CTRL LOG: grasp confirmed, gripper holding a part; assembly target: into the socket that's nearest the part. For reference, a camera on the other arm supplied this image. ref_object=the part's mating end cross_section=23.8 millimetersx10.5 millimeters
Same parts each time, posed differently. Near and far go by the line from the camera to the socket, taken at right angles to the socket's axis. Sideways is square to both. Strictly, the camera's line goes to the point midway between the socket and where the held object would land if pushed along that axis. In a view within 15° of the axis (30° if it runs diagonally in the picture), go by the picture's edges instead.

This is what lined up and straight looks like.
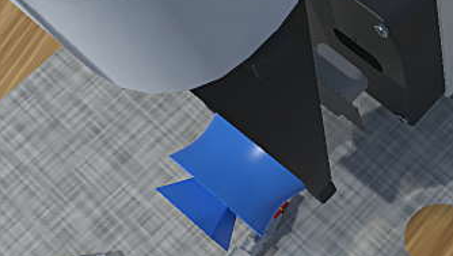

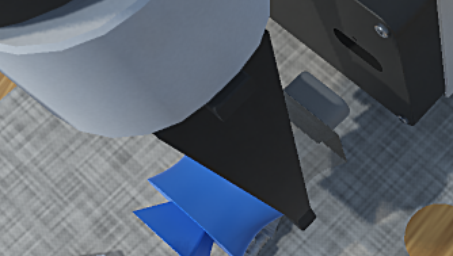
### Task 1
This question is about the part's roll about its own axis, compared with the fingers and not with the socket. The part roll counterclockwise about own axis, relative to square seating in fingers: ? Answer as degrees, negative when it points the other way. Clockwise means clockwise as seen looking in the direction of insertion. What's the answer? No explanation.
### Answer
1
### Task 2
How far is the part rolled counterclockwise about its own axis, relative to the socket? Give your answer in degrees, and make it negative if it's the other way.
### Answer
1
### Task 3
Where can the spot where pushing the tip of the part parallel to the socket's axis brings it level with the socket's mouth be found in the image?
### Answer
(360, 57)

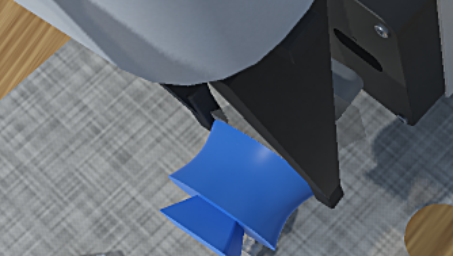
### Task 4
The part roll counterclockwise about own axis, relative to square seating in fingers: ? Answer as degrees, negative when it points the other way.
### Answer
0
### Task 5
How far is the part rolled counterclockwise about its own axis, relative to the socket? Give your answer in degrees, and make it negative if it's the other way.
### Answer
0
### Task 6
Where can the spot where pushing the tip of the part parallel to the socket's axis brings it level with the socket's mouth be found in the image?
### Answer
(357, 47)

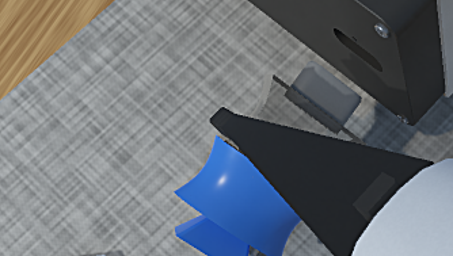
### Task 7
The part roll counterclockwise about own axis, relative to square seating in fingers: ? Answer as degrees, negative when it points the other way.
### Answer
20
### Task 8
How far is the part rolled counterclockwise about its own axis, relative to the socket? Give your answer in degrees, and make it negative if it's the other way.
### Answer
-34
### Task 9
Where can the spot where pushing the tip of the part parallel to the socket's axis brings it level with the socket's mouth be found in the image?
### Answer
(359, 55)

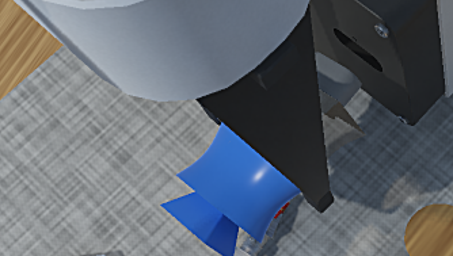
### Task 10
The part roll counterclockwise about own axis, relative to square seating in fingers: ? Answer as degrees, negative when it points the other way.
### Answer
17
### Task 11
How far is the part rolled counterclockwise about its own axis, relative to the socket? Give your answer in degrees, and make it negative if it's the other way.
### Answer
17
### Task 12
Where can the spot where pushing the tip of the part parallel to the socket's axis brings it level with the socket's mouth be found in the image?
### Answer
(356, 50)

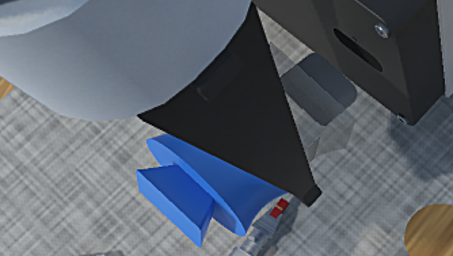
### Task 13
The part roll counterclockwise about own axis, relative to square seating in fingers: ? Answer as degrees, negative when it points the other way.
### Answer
-10
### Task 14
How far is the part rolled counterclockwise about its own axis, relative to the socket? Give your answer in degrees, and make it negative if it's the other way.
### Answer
-10
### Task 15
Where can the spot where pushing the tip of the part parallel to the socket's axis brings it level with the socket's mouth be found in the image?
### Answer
(356, 53)

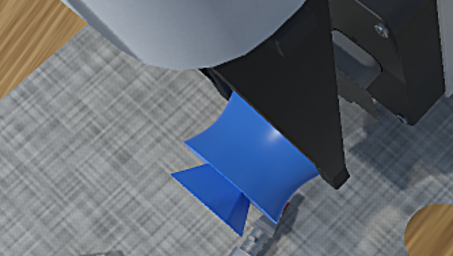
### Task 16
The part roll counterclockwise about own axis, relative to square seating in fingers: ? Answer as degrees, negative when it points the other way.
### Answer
0
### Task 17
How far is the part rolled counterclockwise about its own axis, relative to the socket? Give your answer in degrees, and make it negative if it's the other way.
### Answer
0
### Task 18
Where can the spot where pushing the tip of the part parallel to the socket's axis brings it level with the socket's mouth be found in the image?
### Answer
(358, 50)

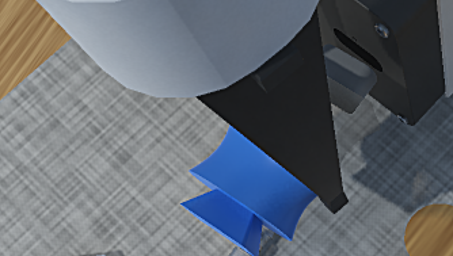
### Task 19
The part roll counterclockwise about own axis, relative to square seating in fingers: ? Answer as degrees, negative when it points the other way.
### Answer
0
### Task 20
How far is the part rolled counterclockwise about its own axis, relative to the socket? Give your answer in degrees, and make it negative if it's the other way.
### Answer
2
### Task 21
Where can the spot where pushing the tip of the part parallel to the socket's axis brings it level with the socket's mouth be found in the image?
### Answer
(359, 53)
